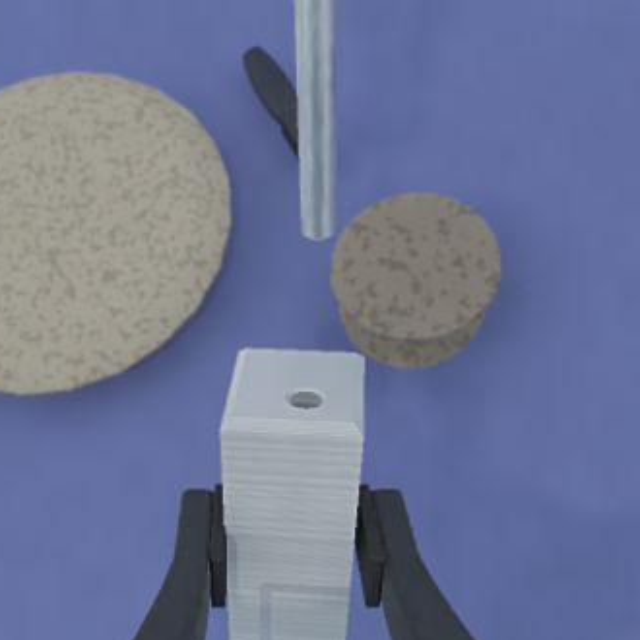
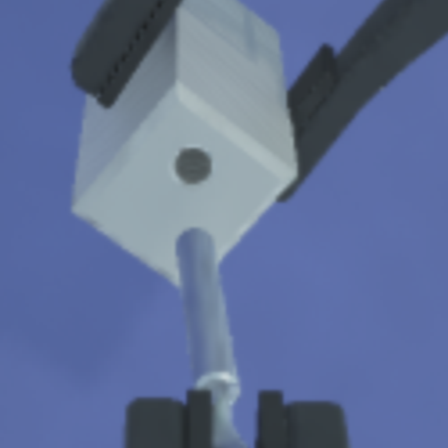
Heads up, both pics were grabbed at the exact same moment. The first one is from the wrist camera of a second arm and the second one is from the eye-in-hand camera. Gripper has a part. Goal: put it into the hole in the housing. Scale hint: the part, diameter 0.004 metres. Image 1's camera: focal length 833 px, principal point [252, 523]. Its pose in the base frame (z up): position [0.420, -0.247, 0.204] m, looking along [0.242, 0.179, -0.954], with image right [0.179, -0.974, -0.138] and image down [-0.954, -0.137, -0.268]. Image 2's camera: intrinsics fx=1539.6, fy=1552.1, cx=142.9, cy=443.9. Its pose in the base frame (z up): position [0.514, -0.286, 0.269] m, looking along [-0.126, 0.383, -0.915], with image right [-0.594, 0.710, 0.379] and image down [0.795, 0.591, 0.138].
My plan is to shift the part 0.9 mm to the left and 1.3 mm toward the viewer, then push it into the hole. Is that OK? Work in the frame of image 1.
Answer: Not yet. That move goes the wrong way. Tilt the part's tail end 3° to the right, pivoting on its leading end. Move the part 0.9 mm to the left and 1.3 mm away from the viewer. Then slide it straight in.
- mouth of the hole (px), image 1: [305, 397]
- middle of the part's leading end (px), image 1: [319, 234]
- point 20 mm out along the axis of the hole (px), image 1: [310, 246]
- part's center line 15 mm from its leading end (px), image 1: [317, 87]
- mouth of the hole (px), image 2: [193, 167]
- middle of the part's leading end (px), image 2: [194, 243]
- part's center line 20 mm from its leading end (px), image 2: [209, 344]
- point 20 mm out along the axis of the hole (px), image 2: [194, 248]
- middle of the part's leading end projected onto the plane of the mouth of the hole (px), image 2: [193, 155]
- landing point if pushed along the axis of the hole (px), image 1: [312, 403]
